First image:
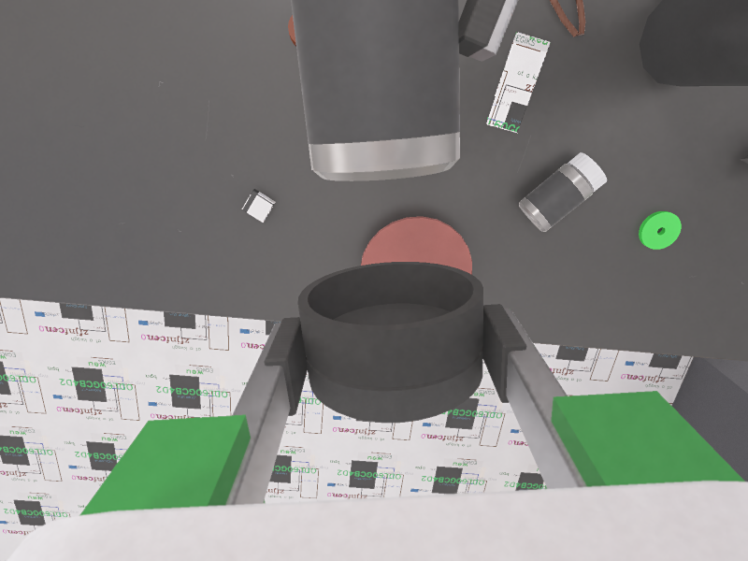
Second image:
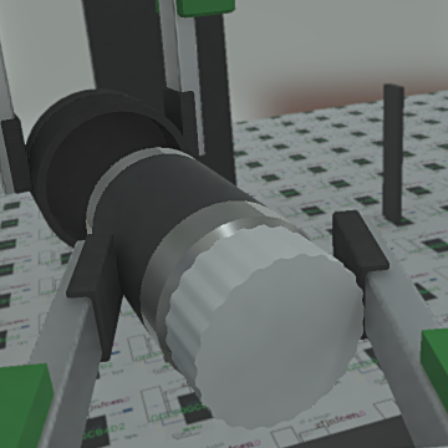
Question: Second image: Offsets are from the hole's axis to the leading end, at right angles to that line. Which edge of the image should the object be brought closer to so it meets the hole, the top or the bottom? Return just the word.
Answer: bottom

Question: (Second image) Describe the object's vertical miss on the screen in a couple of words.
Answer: Too far up

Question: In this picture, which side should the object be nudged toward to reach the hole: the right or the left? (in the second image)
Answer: It should be nudged toward the right.

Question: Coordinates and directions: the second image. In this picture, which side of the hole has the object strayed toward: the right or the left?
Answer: It has strayed toward the left.
